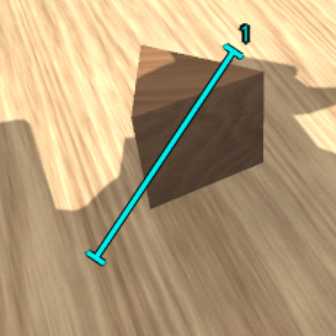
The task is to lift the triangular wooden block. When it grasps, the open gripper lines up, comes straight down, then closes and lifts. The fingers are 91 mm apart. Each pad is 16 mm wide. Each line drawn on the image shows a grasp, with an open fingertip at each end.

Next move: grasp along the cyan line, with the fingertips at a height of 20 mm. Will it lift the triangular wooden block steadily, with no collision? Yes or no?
Yes
